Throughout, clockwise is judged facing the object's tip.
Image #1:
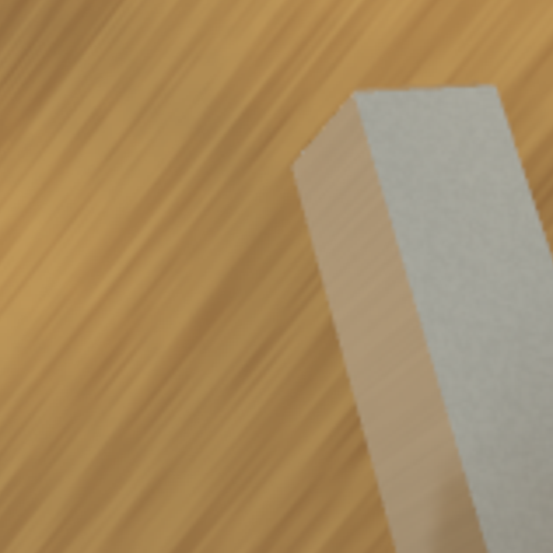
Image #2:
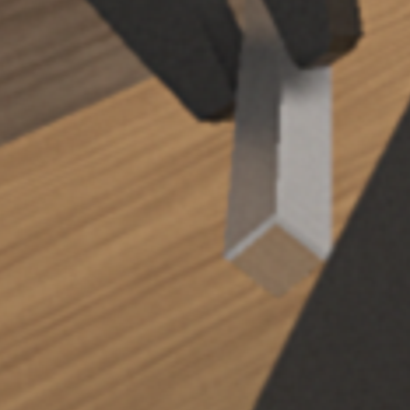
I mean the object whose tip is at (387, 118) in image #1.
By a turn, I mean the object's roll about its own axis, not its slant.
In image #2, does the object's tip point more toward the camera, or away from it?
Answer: toward
